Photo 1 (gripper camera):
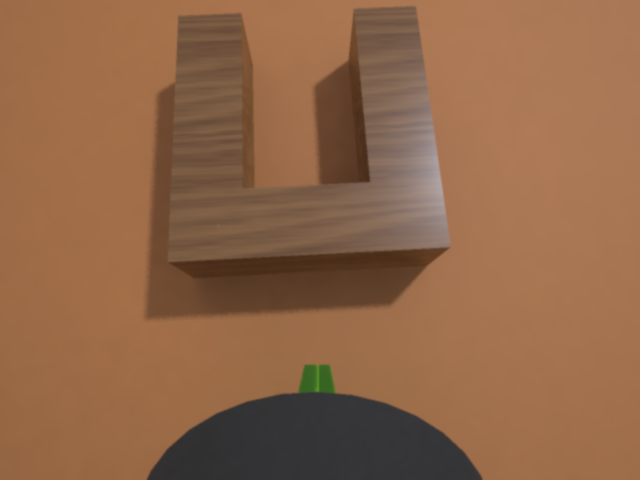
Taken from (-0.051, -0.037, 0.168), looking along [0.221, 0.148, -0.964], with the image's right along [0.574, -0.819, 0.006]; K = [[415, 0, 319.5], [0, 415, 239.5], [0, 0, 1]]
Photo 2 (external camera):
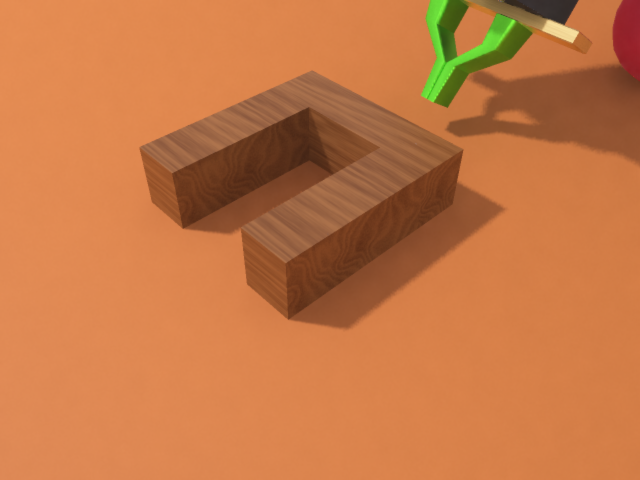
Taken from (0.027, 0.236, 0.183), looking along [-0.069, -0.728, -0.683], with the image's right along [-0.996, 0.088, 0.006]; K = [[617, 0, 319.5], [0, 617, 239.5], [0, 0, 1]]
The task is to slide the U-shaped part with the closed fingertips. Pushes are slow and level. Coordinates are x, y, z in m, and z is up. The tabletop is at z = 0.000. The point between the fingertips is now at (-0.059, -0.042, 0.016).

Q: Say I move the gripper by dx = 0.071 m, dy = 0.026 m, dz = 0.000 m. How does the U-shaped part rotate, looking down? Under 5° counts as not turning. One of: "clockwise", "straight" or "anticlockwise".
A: anticlockwise

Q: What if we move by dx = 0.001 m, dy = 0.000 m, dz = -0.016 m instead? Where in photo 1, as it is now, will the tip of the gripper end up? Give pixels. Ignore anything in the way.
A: (319, 378)
